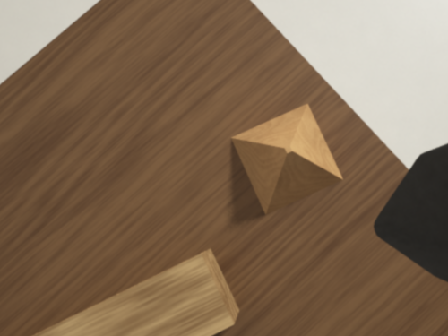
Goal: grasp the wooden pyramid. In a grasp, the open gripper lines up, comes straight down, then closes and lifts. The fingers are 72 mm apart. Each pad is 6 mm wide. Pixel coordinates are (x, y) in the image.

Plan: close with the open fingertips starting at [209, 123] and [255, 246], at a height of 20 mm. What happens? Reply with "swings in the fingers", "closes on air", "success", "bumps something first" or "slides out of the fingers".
closes on air
